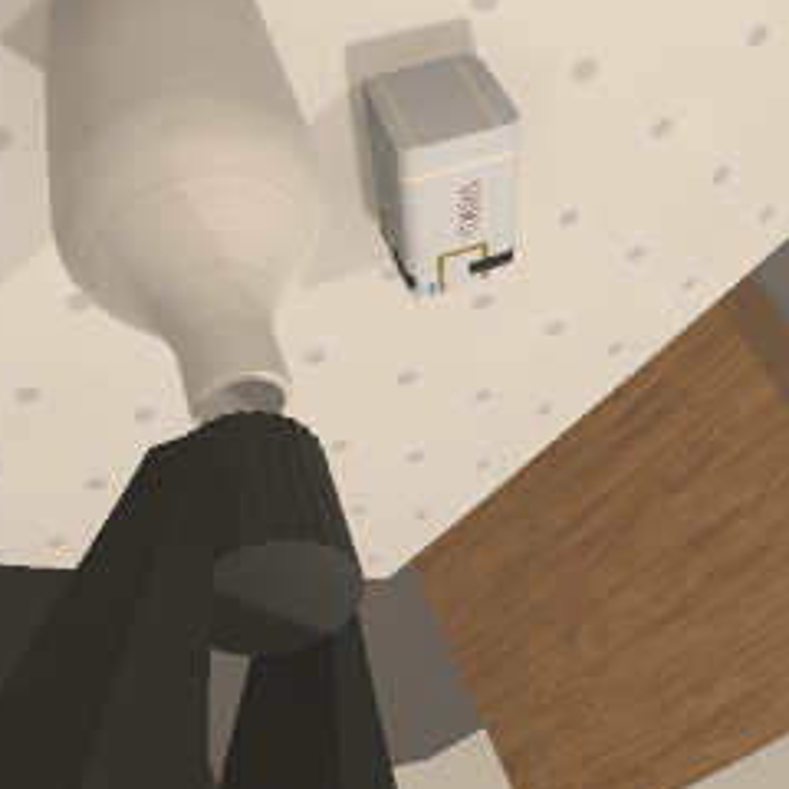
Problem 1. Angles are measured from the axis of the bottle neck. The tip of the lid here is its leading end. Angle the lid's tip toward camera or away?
toward

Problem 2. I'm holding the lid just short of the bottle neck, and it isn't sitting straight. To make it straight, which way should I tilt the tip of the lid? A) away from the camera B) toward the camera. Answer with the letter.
B

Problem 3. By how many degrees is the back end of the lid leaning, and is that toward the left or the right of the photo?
3°, toward the left.

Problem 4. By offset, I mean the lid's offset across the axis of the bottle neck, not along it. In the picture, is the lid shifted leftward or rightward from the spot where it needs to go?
It's shifted leftward.

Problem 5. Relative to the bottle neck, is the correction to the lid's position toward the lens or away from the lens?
Away from the lens

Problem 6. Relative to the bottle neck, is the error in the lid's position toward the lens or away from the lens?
Toward the lens

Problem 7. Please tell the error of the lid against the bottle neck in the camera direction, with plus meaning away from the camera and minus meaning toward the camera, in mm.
-4 mm
